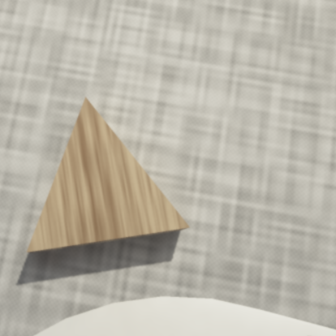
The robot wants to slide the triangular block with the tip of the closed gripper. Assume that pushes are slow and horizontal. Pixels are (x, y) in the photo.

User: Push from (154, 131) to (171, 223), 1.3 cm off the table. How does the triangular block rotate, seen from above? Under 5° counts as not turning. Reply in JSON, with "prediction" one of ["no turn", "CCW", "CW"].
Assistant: {"prediction": "CW"}
